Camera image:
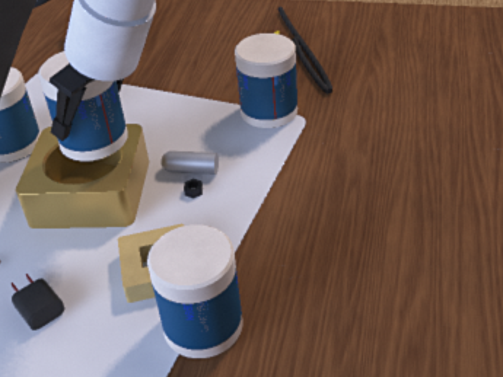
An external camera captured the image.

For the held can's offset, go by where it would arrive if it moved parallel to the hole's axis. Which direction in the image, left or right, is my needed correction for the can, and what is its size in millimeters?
Left, 13 mm
